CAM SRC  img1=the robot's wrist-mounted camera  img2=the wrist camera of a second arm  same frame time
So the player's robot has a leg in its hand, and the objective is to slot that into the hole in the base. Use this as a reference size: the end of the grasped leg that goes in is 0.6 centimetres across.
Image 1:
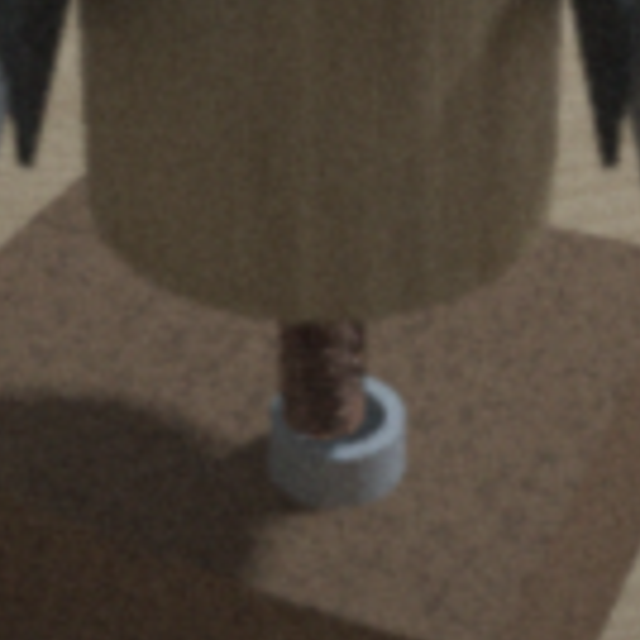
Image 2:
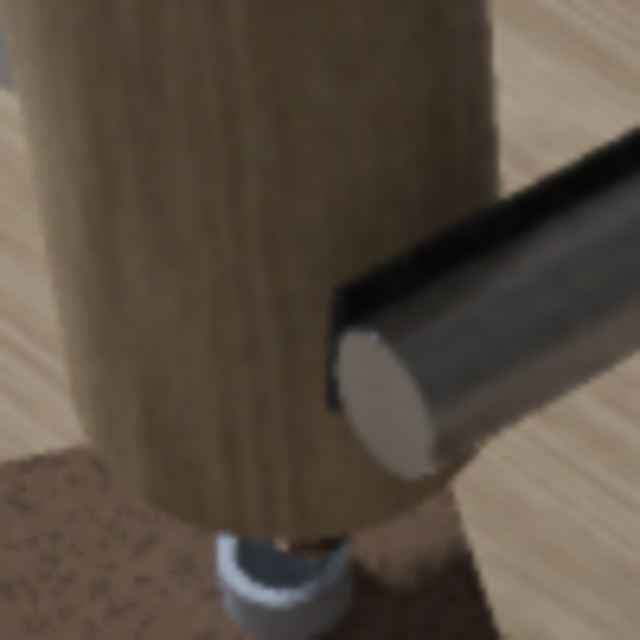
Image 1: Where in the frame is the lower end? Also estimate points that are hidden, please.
(322, 413)
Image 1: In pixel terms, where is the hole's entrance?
(336, 414)
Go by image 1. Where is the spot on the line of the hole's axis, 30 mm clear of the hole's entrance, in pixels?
(336, 58)
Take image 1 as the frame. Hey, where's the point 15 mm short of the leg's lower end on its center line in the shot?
(321, 245)
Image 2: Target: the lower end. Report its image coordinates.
(312, 527)
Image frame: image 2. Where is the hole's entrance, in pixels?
(282, 549)
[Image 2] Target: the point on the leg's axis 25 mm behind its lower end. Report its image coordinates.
(286, 316)
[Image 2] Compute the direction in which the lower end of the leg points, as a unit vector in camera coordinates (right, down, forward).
[-0.06, 0.50, 0.87]
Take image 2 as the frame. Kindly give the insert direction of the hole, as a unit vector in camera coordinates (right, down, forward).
[-0.06, 0.50, 0.87]
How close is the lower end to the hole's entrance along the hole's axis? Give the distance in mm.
2.0 mm
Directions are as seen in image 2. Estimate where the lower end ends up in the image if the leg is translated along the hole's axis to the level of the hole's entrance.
(314, 542)
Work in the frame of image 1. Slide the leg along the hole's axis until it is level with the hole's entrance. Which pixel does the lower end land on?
(322, 434)
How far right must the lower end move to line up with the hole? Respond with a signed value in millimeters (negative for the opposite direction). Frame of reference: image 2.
-2.4
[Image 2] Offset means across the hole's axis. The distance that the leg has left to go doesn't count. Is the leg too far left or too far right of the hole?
right
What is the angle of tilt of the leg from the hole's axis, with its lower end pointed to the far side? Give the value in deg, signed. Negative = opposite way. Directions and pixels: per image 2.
0
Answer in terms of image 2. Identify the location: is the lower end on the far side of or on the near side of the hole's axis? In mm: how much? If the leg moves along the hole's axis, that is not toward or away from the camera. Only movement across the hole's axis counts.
far side, 0.3 mm
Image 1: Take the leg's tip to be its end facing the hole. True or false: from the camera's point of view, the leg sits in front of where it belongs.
True
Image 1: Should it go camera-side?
No.
